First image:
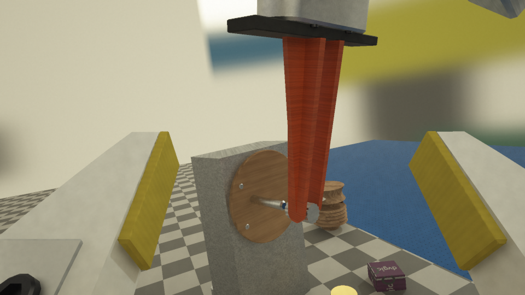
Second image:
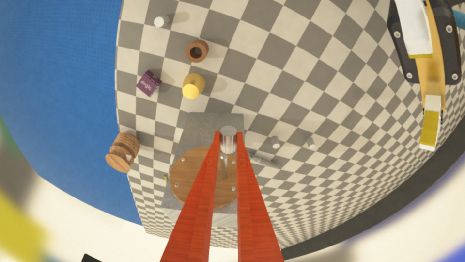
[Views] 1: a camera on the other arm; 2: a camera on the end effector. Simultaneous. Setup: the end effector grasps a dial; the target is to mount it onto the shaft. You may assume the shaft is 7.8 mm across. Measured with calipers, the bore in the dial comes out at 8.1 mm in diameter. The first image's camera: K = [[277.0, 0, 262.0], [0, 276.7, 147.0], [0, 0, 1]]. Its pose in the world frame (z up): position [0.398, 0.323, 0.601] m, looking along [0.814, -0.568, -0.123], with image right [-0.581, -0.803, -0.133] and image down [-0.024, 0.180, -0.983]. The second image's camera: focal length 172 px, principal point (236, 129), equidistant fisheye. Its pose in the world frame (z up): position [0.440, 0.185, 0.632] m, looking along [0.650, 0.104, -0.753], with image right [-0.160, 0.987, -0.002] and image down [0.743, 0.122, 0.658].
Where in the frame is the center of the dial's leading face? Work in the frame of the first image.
(291, 208)
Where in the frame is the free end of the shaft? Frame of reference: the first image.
(284, 205)
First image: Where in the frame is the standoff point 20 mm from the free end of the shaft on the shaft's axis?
(304, 210)
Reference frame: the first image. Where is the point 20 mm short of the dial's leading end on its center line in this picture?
(312, 213)
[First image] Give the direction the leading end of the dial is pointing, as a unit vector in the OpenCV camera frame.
[-0.67, 0.00, 0.74]
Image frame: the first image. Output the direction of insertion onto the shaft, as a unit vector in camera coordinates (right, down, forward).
[-0.67, 0.00, 0.74]
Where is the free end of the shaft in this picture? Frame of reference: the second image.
(223, 155)
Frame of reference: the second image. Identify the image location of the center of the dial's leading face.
(228, 148)
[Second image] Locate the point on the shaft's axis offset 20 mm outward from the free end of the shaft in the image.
(223, 140)
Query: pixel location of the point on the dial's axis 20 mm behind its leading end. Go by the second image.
(228, 131)
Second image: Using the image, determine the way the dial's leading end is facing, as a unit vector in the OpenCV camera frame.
[-0.04, 0.75, 0.66]
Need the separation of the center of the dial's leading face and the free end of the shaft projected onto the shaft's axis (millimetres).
11.2 mm
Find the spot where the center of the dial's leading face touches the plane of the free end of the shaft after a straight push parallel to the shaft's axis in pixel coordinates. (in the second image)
(228, 156)
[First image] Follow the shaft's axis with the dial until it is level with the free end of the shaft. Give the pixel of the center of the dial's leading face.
(280, 206)
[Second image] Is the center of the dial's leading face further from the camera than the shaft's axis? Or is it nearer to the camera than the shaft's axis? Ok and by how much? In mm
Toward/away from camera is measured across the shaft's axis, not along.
nearer, 1.3 mm
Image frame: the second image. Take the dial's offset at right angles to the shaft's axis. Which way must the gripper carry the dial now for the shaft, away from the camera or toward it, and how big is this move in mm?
Away from the camera, 1.3 mm.
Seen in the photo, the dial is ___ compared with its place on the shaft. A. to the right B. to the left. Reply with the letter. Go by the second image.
A
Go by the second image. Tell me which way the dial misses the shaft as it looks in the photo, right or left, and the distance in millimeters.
Right, 4.1 millimeters
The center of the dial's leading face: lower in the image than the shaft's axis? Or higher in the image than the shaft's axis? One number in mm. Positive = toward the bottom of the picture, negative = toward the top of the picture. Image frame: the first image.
0.9
